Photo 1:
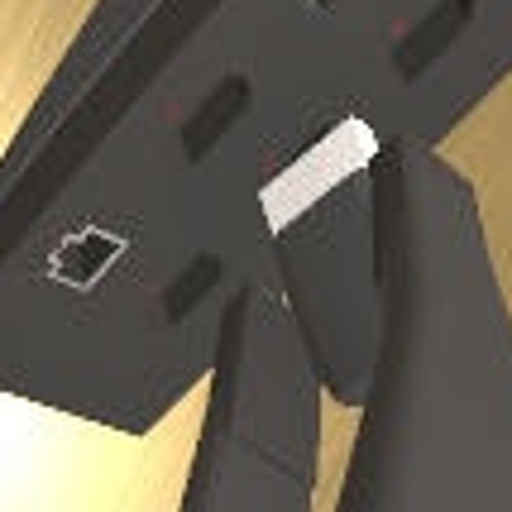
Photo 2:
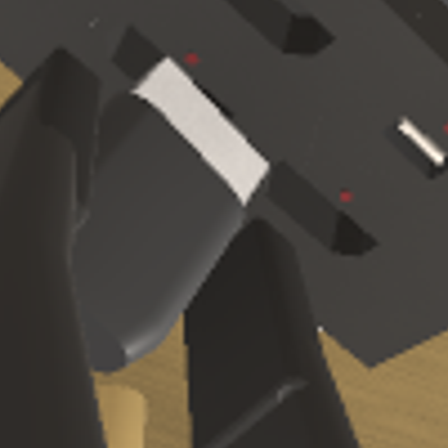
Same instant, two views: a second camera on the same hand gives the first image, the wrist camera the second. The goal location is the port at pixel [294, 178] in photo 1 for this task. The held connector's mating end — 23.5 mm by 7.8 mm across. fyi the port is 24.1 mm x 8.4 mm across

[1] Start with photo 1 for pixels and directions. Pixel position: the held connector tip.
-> [317, 160]
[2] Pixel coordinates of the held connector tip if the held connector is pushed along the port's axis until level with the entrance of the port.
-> [309, 143]
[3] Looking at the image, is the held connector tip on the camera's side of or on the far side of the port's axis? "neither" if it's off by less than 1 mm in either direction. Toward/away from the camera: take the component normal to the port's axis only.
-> camera's side
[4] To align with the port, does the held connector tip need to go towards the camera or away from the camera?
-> away
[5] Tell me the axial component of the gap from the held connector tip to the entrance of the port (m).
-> 0.0052 m
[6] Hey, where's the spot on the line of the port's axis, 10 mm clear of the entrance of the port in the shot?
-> [309, 212]
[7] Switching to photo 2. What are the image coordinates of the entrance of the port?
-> [164, 80]
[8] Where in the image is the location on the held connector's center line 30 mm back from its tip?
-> [109, 243]
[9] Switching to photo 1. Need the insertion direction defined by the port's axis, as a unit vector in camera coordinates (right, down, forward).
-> [-0.30, -0.65, 0.70]
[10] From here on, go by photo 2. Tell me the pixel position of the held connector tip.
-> [204, 120]
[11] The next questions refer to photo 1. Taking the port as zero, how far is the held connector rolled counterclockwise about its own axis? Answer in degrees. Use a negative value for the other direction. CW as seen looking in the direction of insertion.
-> 0
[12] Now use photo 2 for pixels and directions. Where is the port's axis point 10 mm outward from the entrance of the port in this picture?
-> [147, 117]
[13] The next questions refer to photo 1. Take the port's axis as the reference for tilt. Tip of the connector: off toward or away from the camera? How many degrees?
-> Toward, 13°
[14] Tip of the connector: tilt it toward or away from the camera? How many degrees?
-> Away, 13°
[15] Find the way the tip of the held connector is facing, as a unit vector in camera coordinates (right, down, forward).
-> [-0.30, -0.80, 0.52]
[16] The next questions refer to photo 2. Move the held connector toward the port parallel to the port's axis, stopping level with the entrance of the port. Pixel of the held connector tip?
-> [211, 101]
